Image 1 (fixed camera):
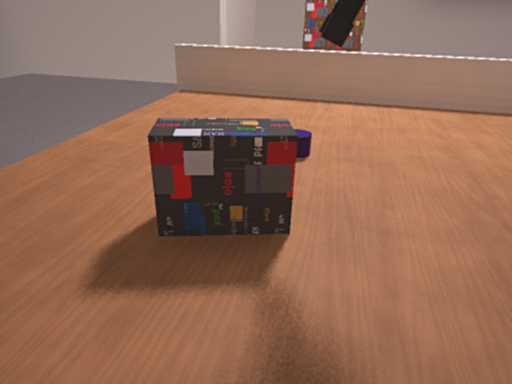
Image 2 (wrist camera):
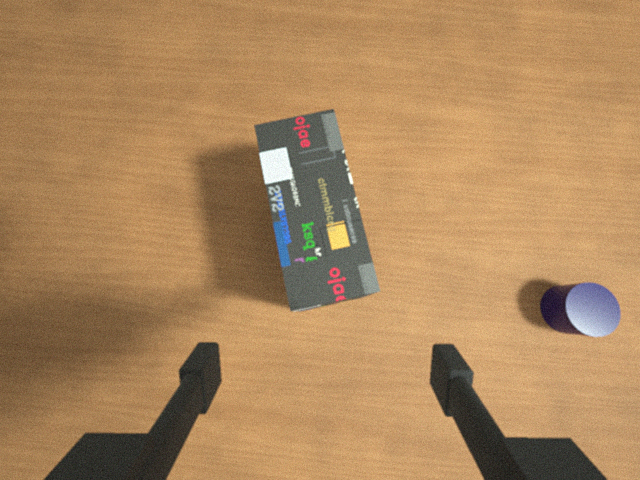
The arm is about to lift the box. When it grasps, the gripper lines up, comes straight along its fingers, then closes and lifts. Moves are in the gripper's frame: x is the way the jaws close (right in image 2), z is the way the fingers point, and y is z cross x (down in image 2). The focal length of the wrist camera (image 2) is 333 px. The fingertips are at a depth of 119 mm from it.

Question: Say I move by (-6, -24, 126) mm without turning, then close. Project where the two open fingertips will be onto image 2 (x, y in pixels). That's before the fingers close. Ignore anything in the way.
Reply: (263, 229) and (369, 229)

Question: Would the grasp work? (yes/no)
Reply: yes
